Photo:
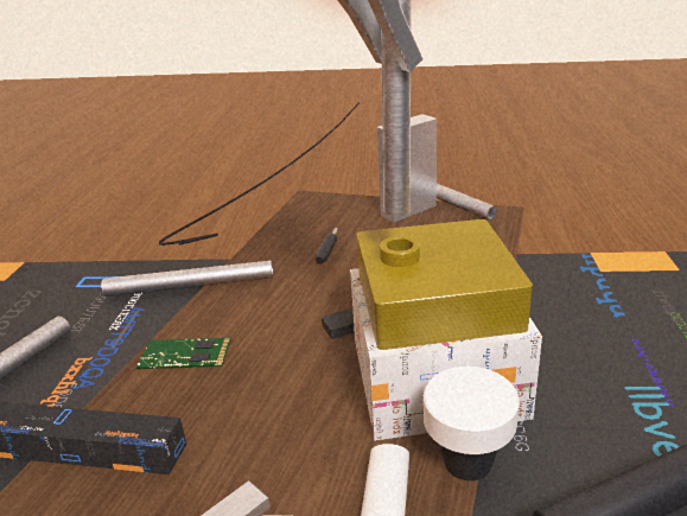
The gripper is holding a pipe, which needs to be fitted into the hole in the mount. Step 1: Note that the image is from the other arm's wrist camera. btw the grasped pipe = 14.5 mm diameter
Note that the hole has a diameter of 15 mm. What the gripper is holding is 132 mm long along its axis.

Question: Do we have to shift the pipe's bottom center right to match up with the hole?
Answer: yes
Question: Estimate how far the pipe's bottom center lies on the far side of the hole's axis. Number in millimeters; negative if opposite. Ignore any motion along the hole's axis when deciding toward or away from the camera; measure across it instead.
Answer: -0.9
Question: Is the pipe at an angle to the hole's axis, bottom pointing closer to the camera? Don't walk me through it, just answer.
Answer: yes
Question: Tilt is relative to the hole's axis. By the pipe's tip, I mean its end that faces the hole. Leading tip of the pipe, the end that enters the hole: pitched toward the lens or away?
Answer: Toward the lens
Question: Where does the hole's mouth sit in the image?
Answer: (399, 244)
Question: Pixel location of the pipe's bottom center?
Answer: (396, 211)
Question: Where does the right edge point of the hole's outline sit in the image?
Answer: (413, 243)
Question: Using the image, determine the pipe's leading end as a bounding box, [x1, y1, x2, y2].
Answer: [383, 206, 410, 216]
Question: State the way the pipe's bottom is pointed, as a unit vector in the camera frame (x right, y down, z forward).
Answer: [0.02, 0.90, 0.43]
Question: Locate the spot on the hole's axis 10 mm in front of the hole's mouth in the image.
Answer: (399, 228)
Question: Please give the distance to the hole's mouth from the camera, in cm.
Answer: 34.8 cm
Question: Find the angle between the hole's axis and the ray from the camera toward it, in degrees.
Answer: 62
